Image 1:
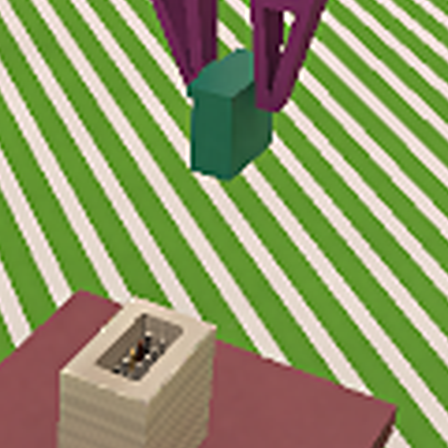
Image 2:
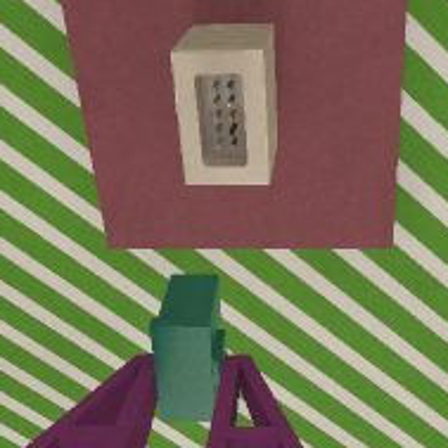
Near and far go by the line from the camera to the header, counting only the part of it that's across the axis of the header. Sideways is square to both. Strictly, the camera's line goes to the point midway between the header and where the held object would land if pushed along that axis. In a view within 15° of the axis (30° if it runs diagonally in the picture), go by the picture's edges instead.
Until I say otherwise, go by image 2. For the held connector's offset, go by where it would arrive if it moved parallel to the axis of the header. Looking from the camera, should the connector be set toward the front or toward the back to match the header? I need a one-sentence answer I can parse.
It should be set toward the front.
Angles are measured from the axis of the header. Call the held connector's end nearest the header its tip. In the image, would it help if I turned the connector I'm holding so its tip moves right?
Yes
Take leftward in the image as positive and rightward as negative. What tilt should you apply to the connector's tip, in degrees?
-2°
